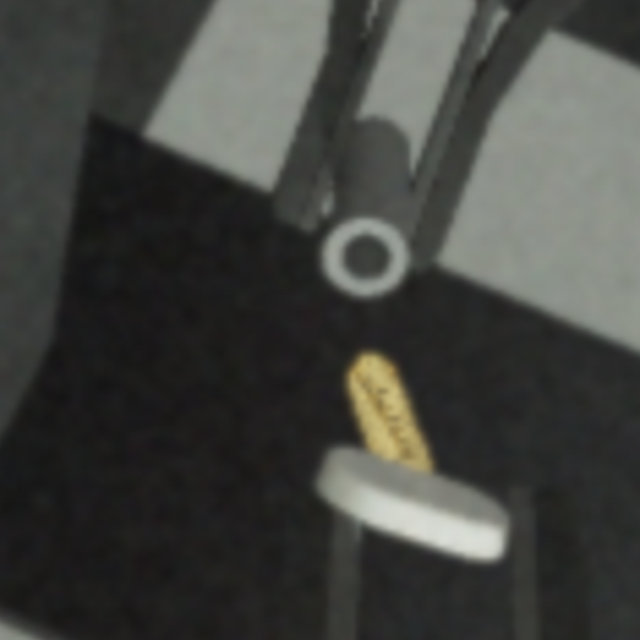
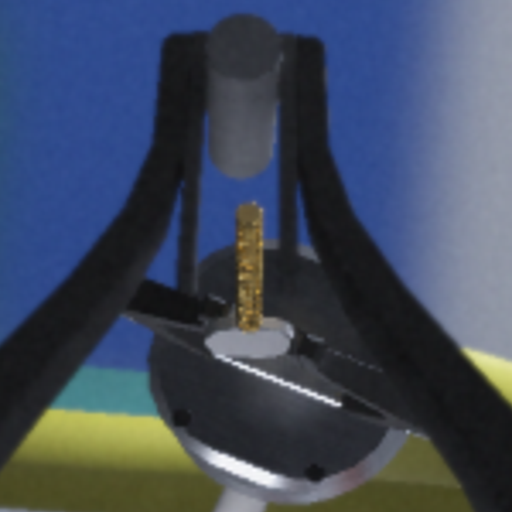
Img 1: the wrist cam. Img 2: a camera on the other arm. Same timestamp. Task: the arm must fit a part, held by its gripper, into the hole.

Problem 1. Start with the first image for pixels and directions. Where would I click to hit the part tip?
(371, 375)
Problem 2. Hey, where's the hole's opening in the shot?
(365, 257)
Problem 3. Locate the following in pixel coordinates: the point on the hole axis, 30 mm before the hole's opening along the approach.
(354, 403)
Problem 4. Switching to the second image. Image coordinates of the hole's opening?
(240, 148)
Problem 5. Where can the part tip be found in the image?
(248, 213)
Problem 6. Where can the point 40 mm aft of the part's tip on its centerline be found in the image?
(248, 349)
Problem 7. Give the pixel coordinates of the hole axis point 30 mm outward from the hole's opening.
(238, 227)
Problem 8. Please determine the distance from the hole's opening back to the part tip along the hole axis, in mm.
23.7 mm
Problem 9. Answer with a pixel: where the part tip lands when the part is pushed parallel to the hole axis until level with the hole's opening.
(252, 148)
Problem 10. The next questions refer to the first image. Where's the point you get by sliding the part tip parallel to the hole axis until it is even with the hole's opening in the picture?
(378, 262)
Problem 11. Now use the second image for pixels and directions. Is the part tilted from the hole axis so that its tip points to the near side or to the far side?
Far side
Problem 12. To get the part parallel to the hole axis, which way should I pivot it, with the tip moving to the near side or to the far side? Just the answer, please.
Near side
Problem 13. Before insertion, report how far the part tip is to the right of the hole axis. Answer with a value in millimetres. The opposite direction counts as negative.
+1.4
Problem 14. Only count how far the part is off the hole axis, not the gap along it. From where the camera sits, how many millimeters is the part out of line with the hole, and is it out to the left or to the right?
1.4 mm, to the right
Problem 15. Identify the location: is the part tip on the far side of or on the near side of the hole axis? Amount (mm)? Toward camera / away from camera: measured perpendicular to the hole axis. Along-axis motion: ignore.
Far side, 0.1 mm
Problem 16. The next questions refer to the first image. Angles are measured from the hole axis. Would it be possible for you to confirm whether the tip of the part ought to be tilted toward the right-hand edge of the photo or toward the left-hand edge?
It ought to be tilted toward the right-hand edge.
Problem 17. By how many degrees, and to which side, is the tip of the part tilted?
5.7° to the left
